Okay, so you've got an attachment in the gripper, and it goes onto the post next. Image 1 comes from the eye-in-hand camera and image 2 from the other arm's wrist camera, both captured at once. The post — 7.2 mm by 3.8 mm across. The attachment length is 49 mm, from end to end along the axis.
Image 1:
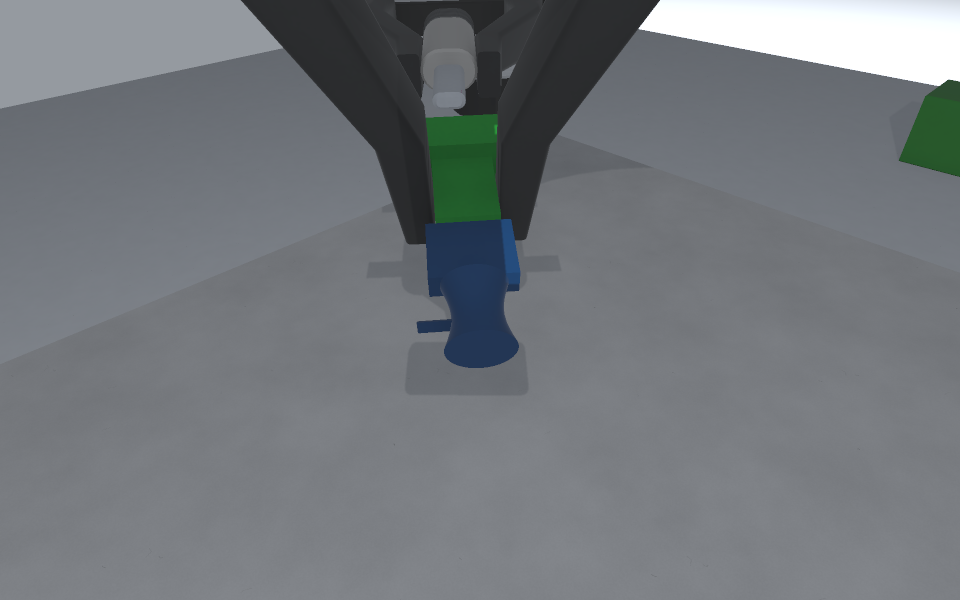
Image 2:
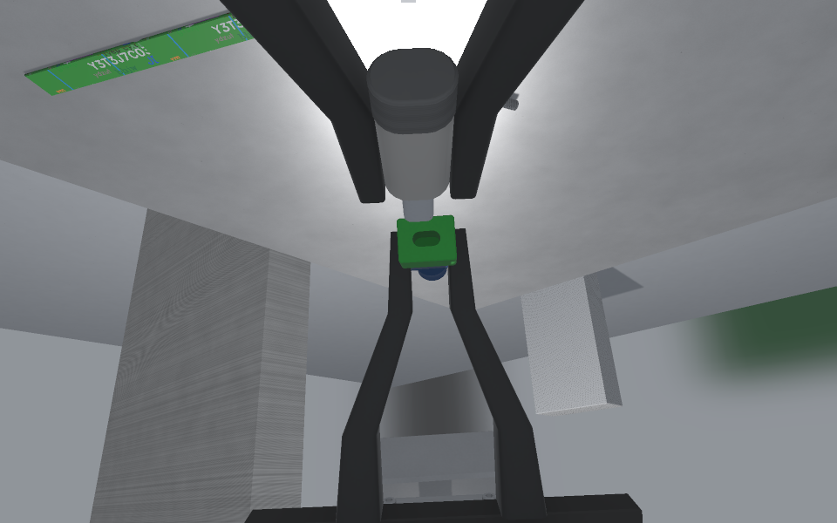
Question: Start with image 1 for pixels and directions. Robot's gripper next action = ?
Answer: Swing the attachment's rear end 2.9° to the left and 9.3° toward the viewer, pivoting on its leading end. Shift the attachment 2 mm to the left and 1 mm toward the viewer. Then push it straight on.
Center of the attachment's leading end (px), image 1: (458, 143)
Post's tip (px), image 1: (449, 102)
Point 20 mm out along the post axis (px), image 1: (449, 144)
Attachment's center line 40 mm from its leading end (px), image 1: (476, 300)
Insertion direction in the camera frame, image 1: [-0.04, -0.65, 0.76]
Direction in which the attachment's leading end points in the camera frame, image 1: [-0.09, -0.76, 0.64]
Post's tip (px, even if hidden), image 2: (418, 215)
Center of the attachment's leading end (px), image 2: (426, 238)
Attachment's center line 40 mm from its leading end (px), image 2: (431, 263)
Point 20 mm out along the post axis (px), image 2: (420, 245)
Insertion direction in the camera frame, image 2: [-0.02, -0.34, -0.94]
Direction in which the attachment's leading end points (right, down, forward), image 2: [-0.06, -0.18, -0.98]
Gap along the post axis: 17 mm
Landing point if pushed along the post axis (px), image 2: (426, 211)
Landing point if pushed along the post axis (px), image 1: (457, 106)
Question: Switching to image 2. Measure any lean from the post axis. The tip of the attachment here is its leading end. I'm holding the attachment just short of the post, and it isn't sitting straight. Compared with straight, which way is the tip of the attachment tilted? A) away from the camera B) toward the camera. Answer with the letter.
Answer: B
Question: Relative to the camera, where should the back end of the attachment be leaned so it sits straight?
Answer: Toward the camera
